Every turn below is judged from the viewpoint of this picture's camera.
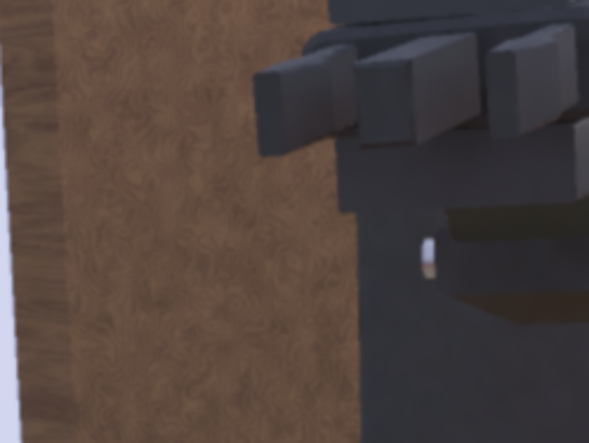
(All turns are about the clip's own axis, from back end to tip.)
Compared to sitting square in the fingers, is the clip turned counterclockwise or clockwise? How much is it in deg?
Counterclockwise, 1.1 degrees
